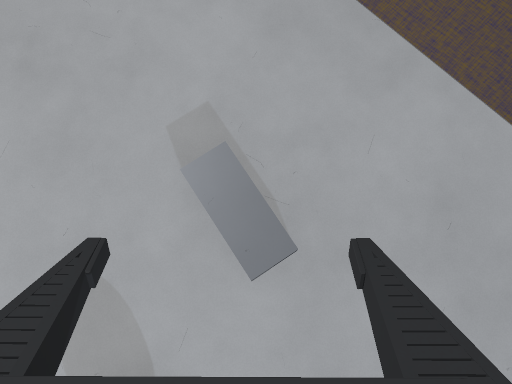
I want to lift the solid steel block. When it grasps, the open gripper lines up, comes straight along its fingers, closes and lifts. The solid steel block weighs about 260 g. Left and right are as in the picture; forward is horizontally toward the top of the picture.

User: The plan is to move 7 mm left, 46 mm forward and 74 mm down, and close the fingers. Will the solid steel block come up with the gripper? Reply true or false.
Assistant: false
